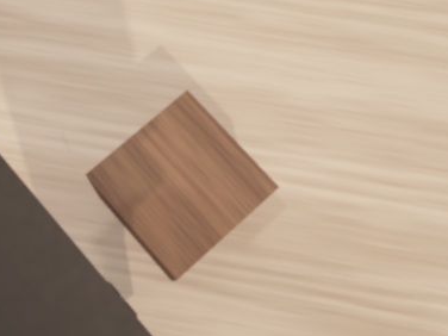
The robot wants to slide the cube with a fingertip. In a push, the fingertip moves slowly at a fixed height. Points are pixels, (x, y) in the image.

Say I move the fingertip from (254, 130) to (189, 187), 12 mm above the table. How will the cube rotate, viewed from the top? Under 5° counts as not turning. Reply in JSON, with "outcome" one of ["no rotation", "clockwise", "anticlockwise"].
{"outcome": "no rotation"}
